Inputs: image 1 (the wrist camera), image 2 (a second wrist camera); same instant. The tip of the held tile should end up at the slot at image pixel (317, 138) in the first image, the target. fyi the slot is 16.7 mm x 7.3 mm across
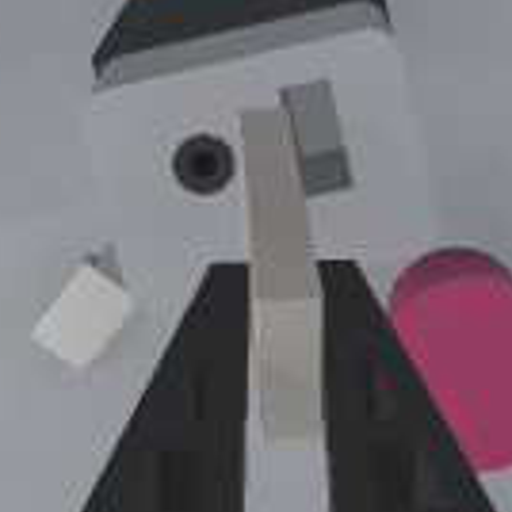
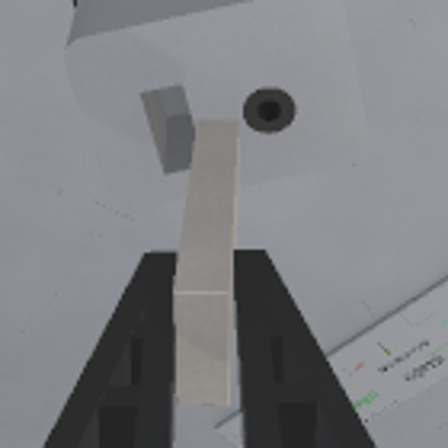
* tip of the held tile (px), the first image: (264, 162)

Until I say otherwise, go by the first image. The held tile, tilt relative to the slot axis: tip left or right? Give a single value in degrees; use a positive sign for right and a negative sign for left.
-3

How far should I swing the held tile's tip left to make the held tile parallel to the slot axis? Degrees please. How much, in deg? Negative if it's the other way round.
-3
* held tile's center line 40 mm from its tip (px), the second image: (205, 309)
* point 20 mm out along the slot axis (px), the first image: (322, 185)
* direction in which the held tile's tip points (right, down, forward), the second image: [0.03, -0.33, 0.94]
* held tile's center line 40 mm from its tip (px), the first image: (285, 325)

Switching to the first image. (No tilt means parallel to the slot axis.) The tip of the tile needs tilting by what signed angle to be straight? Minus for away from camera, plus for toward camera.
-7°

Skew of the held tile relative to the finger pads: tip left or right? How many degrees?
left, 3°
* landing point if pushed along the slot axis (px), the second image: (217, 129)
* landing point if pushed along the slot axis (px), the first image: (265, 139)
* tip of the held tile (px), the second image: (218, 164)
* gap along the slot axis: 10.6 mm

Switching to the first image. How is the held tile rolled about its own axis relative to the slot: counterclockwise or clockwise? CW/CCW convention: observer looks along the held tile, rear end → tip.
clockwise
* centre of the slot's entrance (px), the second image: (173, 130)
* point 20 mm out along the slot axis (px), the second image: (170, 199)
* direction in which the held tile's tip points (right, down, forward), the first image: [-0.09, -0.30, 0.95]
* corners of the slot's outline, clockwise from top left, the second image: (139, 92), (182, 83), (205, 166), (164, 174)
